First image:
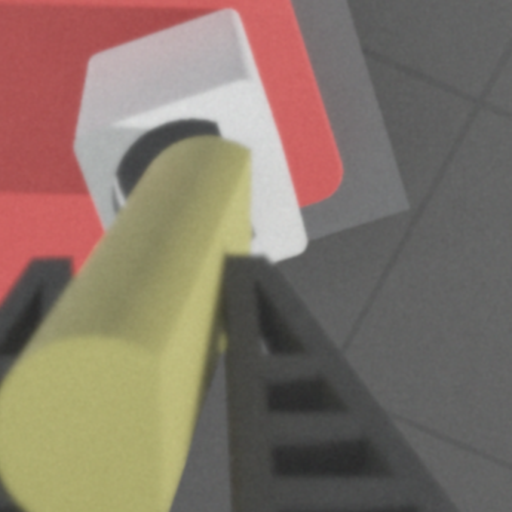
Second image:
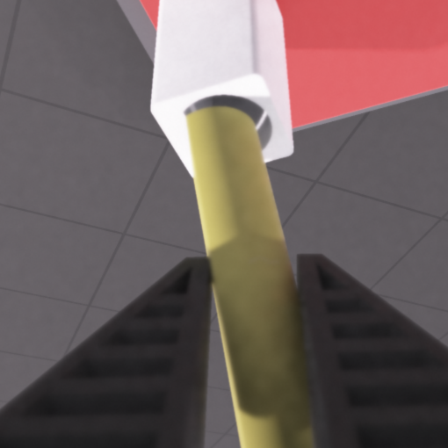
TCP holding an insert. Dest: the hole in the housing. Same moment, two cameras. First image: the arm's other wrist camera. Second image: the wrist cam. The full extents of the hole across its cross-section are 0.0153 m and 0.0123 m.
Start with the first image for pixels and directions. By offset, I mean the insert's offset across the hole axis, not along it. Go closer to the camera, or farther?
Closer.

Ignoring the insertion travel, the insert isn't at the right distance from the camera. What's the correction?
Bring it closer to the camera.

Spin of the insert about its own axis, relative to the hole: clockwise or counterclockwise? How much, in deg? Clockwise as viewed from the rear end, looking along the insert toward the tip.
18° clockwise

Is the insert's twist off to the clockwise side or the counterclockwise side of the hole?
clockwise

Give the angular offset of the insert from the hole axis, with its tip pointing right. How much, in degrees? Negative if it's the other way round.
8

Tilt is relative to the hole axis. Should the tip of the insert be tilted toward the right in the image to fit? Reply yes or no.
no

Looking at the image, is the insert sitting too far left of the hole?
No

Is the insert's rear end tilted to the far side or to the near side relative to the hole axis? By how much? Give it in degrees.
3° to the near side

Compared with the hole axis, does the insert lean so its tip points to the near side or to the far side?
far side

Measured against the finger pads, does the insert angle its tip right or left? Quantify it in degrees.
9° right
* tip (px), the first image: [210, 207]
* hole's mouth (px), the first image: [191, 194]
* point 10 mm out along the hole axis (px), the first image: [193, 227]
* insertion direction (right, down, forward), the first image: [0.08, -0.35, 0.93]
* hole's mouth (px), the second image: [224, 130]
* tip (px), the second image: [213, 139]
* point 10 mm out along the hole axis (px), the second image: [224, 177]
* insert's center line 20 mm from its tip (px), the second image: [234, 241]
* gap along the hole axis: 2.3 mm
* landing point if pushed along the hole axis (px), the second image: [213, 128]
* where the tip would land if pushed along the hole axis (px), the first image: [209, 200]
